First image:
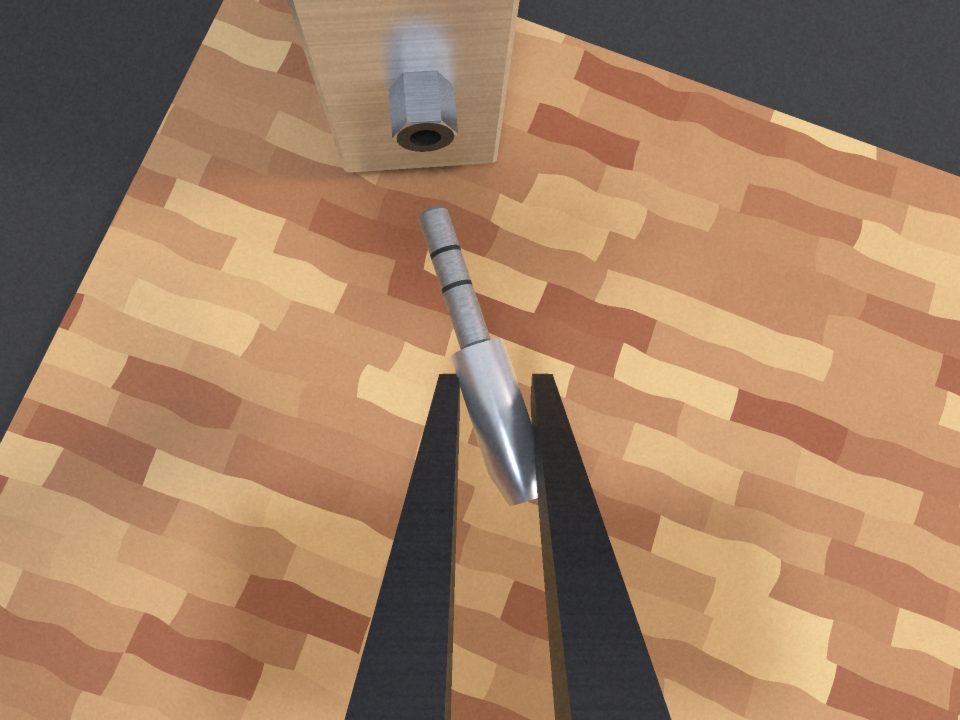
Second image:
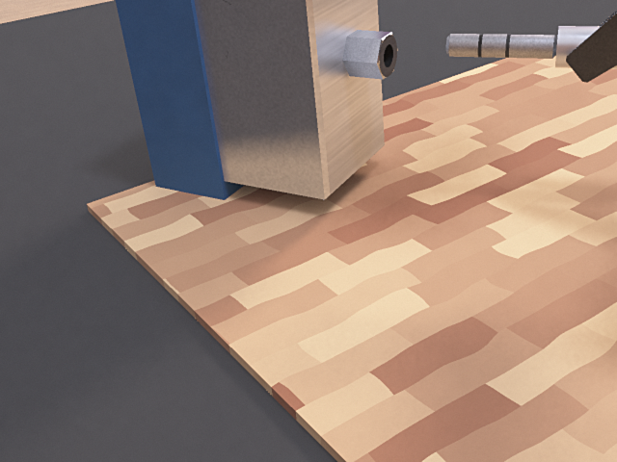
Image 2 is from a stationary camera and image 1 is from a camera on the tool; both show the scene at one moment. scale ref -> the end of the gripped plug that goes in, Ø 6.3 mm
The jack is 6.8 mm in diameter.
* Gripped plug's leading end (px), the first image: [431, 211]
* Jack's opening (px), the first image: [425, 137]
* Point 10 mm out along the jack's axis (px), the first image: [429, 181]
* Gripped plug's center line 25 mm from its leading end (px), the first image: [469, 325]
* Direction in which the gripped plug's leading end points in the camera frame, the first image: [-0.31, -0.94, 0.14]
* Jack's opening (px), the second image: [388, 55]
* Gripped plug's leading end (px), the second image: [447, 44]
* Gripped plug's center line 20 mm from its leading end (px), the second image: [519, 46]
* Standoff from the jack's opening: 18.7 mm
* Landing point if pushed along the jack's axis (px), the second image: [387, 40]
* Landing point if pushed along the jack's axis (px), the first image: [424, 126]

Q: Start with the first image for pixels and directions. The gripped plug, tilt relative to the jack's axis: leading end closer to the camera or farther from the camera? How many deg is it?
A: 1 degree closer

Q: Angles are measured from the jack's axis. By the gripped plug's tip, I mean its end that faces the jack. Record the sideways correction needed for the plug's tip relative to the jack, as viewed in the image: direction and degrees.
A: Right, 13°

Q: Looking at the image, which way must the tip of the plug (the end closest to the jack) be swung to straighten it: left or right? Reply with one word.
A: right

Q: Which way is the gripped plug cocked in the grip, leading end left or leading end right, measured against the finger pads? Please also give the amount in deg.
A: 18 degrees left

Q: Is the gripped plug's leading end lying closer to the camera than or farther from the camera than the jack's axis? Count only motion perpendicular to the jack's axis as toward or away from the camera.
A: Closer

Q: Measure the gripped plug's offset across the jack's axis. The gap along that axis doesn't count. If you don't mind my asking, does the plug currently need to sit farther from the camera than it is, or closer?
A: farther
